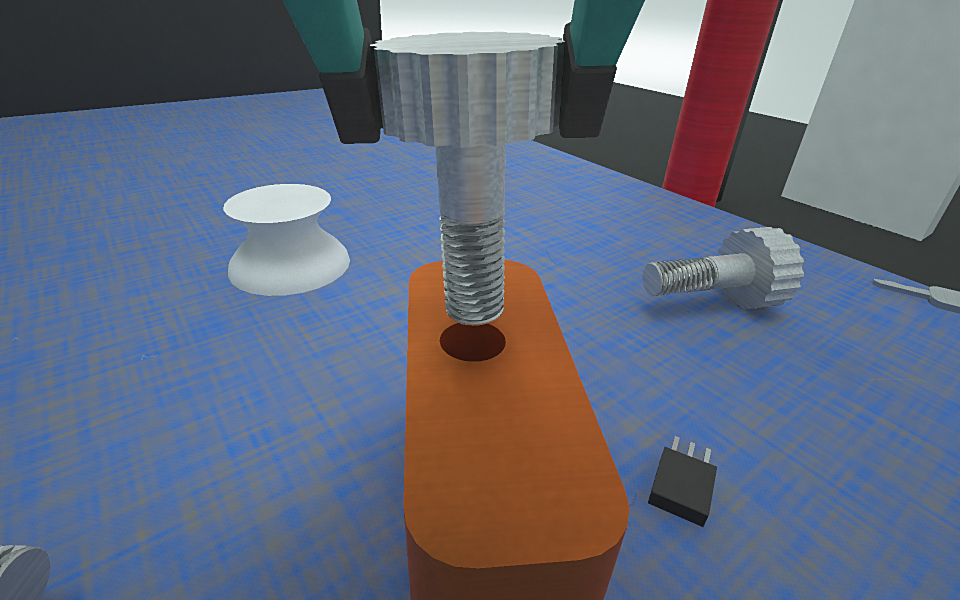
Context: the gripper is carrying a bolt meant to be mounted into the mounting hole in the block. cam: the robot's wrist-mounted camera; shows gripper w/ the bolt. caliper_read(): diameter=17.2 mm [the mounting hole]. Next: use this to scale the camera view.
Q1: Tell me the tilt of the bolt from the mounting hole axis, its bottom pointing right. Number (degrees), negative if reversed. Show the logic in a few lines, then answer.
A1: Bottom at (474, 309)
50 mm back along its center line: (469, 117)
If it were straight, that would be at (481, 117)
The difference has a component of 12.0 px left
At about 4.65 px/mm, that's 12.0 / 4.65 = 2.6 mm
Its back end leans asin(2.6 / 50) = 3° that way, so its bottom points right
Final answer: 3

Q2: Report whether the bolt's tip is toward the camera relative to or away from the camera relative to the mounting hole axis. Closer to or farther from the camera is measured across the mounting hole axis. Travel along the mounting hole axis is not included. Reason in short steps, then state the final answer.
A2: Bottom at (474, 309), mounting hole at (472, 340)
Gap along the axis ≈ 4.3 mm
Pushed straight in, it lands at (474, 322)
Its miss has a component of 17.7 px away from the camera
Scale that way ≈ 2.24 px/mm
Offset = 17.7 / 2.24 = 7.9 mm
Final answer: Away
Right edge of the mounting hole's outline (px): (505, 341)
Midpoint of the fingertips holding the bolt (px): (469, 117)
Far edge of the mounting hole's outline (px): (473, 321)
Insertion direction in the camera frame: [-0.03, 0.84, 0.54]
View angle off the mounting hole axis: 52°
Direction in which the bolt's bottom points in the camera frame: [0.02, 0.84, 0.54]
